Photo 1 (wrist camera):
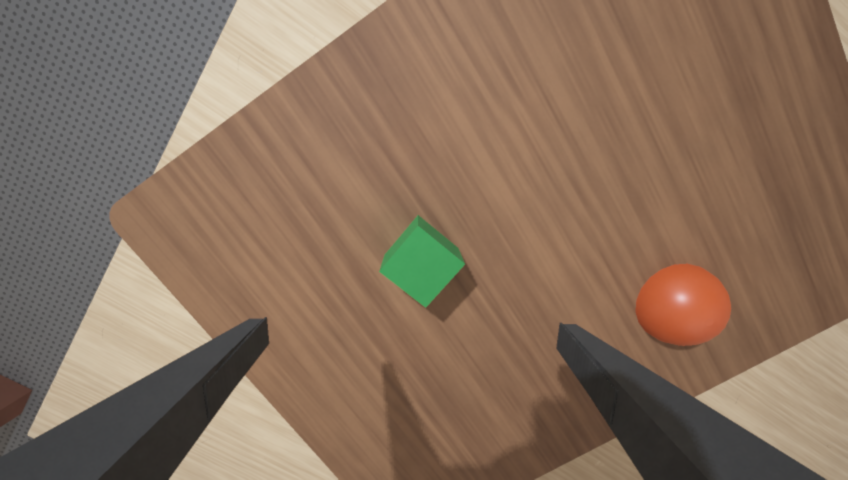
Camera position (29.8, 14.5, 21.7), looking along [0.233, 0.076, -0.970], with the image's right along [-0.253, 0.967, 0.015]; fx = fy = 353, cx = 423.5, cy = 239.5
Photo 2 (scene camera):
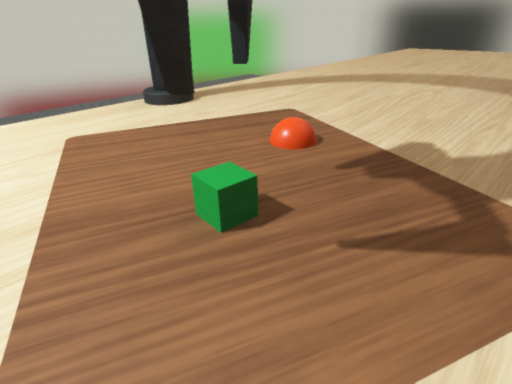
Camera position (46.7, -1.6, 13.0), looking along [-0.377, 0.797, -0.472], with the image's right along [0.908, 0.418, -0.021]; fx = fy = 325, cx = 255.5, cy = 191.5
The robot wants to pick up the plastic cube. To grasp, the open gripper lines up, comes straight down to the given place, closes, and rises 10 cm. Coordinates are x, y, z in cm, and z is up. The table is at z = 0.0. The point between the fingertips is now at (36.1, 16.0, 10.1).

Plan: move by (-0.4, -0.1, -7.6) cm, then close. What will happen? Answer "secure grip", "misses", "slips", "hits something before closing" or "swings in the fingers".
secure grip
